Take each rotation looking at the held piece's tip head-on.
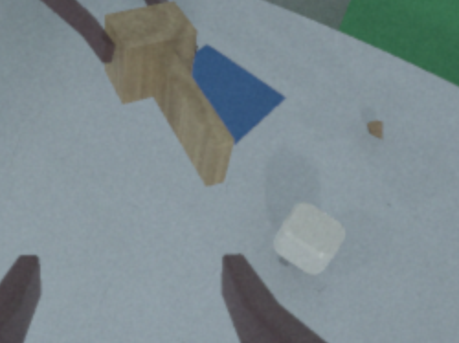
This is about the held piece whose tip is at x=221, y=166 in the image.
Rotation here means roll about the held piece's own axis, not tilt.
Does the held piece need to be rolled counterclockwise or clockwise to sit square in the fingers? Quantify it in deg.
clockwise, 14°
